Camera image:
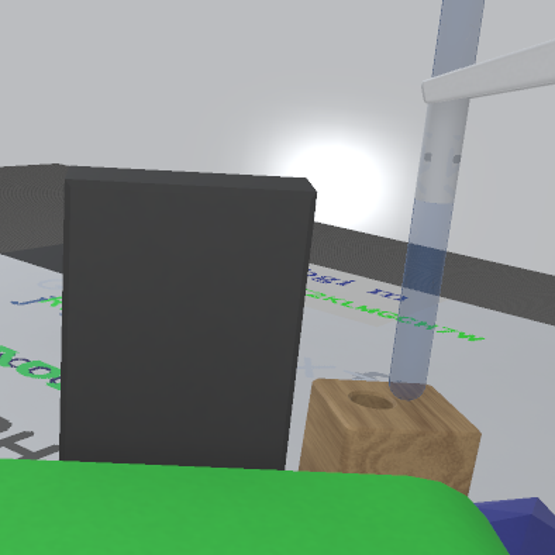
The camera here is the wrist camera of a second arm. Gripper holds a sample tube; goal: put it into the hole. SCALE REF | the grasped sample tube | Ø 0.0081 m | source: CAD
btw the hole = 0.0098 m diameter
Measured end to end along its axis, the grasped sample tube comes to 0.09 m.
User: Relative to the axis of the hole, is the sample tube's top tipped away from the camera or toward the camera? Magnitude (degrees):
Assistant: 0°
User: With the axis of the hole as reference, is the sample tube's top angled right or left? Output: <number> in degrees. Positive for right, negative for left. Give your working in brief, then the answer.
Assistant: Tip at (404, 399)
50 mm back along its center line: (437, 177)
If it were straight, that would be at (446, 179)
The difference has a component of 9.6 px left
At about 4.91 px/mm, that's 9.6 / 4.91 = 2.0 mm
Its top leans asin(2.0 / 50) = 2° that way, so its tip points right
So: -2
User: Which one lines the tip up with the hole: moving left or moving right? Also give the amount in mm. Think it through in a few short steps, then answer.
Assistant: Tip at (404, 399), hole at (372, 399)
Gap along the axis ≈ 1.6 mm
Pushed straight in, it lands at (403, 405)
Its miss has a component of 31.7 px right
Scale that way ≈ 4.53 px/mm
Offset = 31.7 / 4.53 = 7.0 mm
So: 7.0 mm left
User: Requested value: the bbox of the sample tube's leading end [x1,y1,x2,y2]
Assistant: [396, 396, 413, 402]
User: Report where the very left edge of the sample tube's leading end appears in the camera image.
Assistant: (396, 397)
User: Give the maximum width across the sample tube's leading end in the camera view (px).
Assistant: 17
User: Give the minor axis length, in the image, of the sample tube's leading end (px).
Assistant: 5
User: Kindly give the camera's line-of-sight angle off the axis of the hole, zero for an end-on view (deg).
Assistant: 70
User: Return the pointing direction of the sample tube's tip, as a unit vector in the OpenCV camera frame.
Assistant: [-0.06, 0.96, 0.28]
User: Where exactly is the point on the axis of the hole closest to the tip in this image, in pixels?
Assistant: (373, 393)
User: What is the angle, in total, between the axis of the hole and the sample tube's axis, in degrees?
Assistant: 2
